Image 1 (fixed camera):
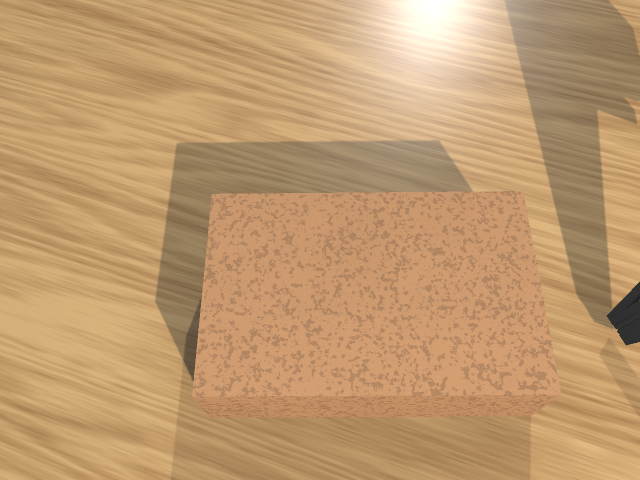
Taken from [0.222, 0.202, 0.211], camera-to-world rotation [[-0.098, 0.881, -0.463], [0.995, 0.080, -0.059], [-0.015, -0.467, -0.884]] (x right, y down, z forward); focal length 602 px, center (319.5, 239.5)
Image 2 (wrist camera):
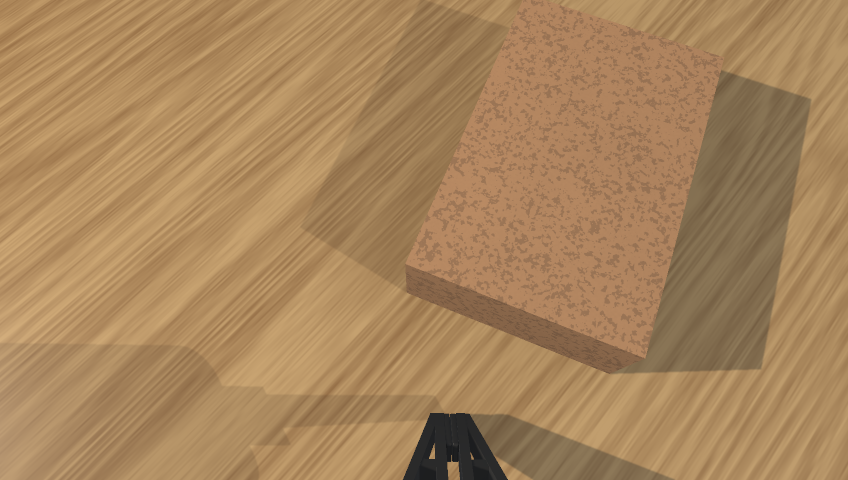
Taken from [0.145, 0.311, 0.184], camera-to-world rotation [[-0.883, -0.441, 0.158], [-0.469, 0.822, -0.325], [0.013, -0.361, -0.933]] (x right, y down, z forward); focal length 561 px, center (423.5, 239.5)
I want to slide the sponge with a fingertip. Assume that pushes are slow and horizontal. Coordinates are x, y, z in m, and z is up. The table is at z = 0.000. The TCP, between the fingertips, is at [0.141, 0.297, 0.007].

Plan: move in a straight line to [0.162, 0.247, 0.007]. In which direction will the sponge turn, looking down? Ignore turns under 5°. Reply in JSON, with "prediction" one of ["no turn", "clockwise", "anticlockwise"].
{"prediction": "clockwise"}
